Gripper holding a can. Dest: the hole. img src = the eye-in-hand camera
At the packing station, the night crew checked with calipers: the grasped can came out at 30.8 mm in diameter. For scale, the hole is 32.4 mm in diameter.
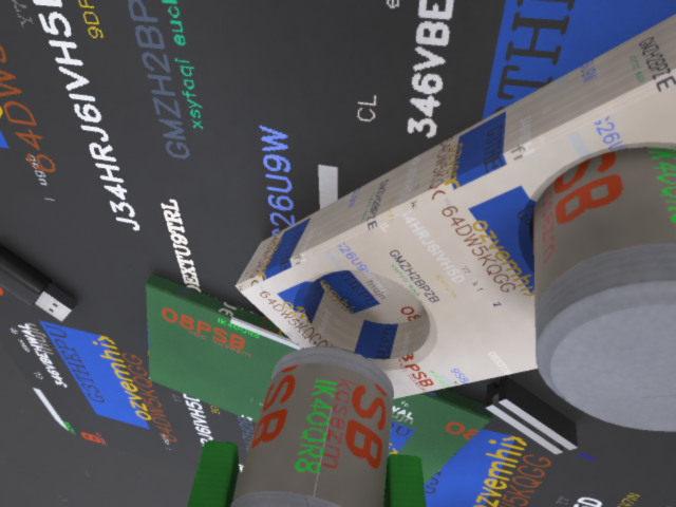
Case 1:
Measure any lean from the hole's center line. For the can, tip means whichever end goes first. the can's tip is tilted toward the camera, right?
no
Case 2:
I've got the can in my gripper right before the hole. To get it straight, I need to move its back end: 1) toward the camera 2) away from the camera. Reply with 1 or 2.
2
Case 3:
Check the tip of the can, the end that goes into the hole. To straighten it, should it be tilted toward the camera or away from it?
Toward the camera
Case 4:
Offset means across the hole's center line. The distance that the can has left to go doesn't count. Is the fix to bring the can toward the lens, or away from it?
Toward the lens, 14.2 mm.
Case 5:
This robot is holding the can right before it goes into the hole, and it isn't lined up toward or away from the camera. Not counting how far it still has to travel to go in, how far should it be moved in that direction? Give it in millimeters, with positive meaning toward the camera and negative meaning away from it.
+14.2 mm
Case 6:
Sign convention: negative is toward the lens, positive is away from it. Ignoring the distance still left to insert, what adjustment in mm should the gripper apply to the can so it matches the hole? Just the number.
-14.2
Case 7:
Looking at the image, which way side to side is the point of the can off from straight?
Left
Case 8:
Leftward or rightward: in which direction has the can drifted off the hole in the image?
Leftward
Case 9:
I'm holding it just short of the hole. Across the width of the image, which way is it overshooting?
To the left.
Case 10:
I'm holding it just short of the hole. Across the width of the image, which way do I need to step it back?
To the right.
